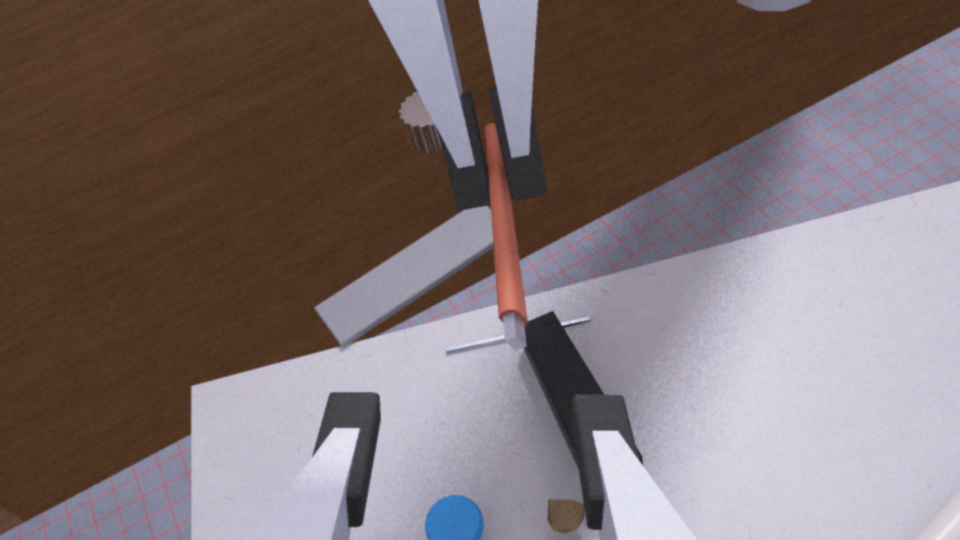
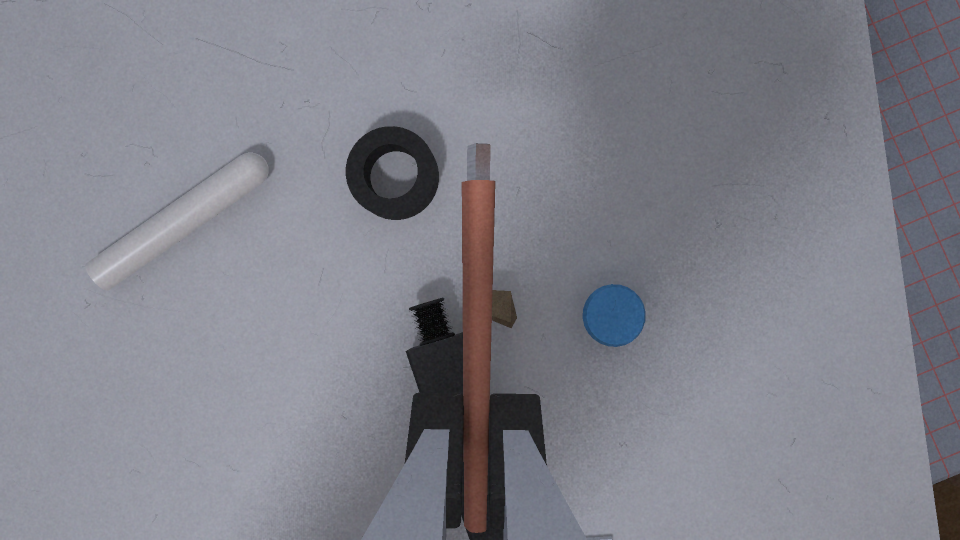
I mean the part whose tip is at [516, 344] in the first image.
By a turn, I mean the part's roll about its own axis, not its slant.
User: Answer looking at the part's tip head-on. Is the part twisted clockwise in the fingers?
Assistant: No

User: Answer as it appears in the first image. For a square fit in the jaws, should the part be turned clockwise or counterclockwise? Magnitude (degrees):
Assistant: 20° clockwise
